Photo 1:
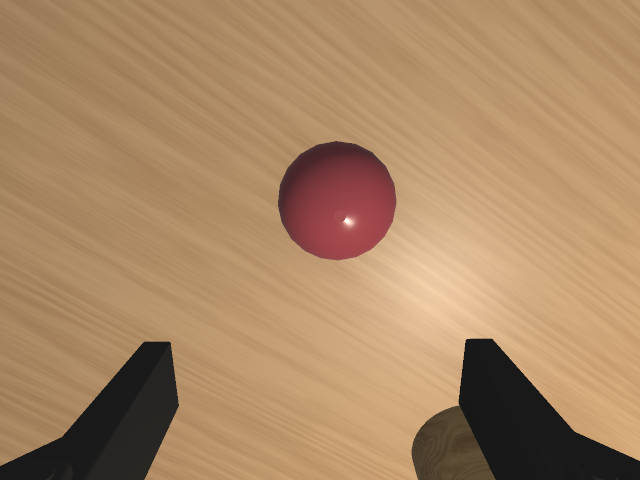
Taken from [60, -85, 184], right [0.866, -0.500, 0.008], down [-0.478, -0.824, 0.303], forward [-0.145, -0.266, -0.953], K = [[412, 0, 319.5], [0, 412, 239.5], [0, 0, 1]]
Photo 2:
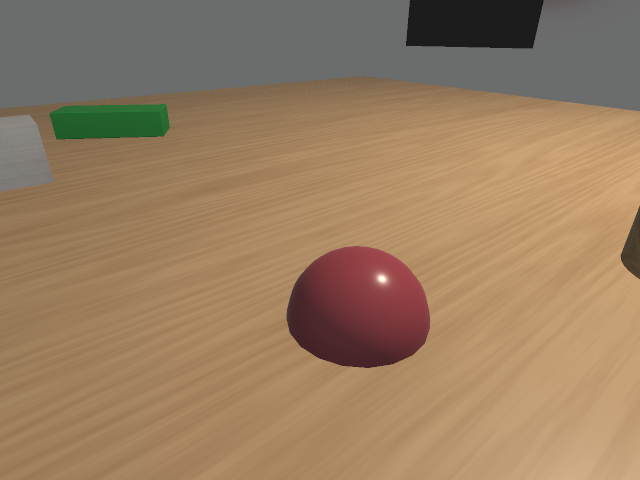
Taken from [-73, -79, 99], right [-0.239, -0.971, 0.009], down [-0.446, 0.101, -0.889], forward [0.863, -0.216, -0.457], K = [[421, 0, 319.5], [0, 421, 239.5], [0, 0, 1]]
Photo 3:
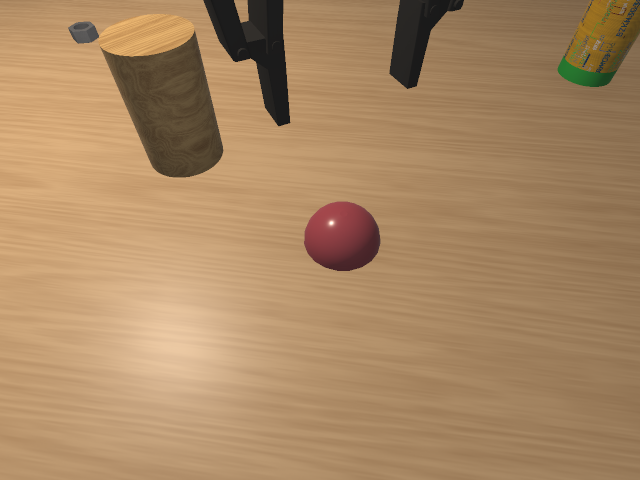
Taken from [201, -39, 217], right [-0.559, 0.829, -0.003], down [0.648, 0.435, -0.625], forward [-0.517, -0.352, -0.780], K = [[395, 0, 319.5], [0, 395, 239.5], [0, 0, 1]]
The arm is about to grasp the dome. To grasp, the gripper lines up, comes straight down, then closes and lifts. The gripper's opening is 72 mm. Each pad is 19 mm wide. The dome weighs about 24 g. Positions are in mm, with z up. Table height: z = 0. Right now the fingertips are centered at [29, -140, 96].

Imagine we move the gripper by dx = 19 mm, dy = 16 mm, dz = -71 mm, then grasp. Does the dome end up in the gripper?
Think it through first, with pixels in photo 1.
Open fingertips: [249, 215] and [429, 214]
Their height above the table: 24 mm
Way in: clear.
The fingers overlap it by 2 mm from their tips.
They meet a corner or a slope.
That's too steep for friction to hold.
Answer: No.
